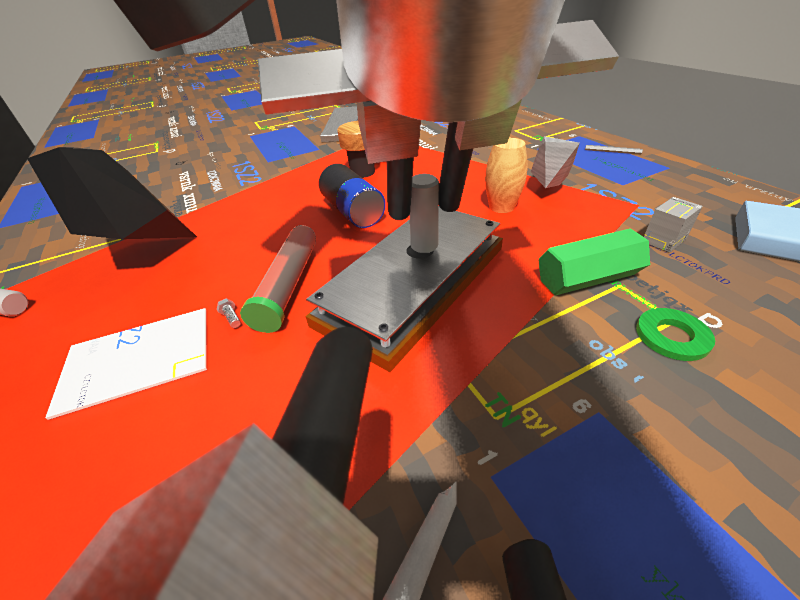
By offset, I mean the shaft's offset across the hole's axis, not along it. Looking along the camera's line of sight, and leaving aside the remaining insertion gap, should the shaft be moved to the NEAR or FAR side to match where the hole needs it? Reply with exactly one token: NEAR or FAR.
FAR

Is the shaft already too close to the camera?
Yes

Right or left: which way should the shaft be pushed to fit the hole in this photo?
It should be pushed to the left.

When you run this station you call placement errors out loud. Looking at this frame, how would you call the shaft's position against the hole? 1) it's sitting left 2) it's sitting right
2
